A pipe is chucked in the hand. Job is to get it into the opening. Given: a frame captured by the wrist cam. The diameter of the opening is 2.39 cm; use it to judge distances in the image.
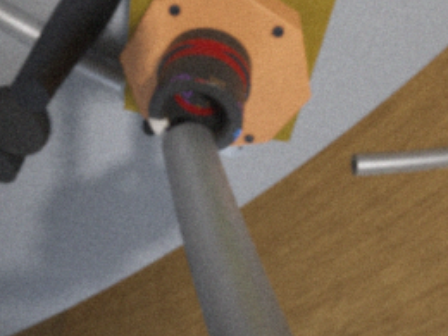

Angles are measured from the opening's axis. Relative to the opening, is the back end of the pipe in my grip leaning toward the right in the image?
Yes

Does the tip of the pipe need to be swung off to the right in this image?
Yes.

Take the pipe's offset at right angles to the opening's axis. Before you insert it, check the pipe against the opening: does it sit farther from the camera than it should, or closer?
Farther
